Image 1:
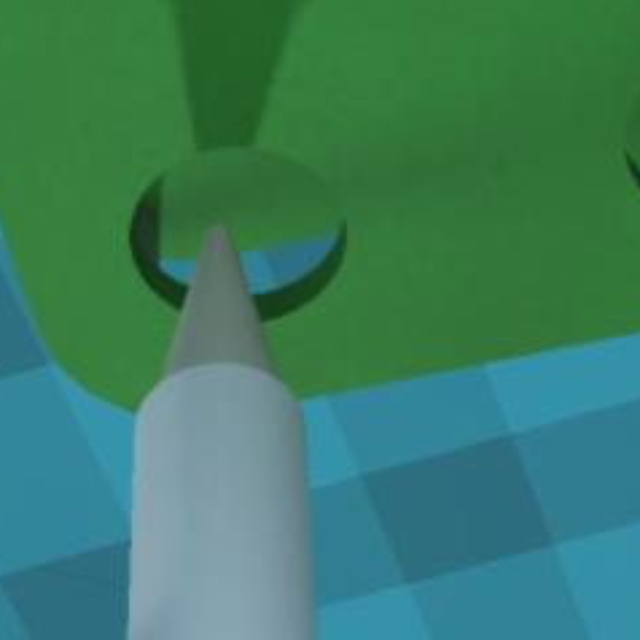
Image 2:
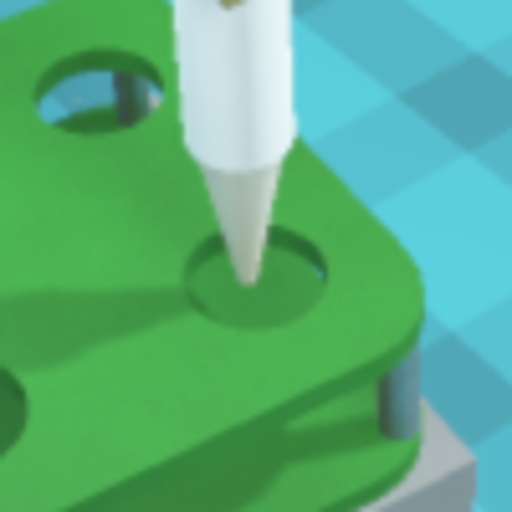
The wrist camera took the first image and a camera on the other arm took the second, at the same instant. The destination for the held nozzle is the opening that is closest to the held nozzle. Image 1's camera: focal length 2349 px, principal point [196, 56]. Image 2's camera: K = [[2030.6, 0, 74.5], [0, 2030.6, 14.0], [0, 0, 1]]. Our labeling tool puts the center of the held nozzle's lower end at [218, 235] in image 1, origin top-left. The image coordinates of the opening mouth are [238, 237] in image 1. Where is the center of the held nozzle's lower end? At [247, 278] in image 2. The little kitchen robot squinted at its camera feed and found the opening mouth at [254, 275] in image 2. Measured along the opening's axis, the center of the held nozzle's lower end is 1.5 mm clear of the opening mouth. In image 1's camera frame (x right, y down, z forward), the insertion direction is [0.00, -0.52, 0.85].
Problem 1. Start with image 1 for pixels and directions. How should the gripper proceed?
It's lined up and straight, so push it straight in.
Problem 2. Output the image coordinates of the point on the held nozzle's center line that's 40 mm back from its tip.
[222, 612]
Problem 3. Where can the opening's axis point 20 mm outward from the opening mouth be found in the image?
[242, 404]
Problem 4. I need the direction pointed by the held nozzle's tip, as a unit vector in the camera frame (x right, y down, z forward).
[0.00, -0.53, 0.85]
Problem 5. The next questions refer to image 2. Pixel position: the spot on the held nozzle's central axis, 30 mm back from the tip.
[235, 83]
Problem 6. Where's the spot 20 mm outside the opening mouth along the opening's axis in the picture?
[247, 150]
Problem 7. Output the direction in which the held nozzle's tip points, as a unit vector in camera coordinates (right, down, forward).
[0.10, 0.77, 0.63]
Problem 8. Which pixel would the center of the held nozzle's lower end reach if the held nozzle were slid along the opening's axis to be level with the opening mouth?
[248, 287]
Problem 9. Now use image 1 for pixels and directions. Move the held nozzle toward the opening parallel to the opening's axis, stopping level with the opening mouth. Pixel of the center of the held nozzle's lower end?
[218, 224]
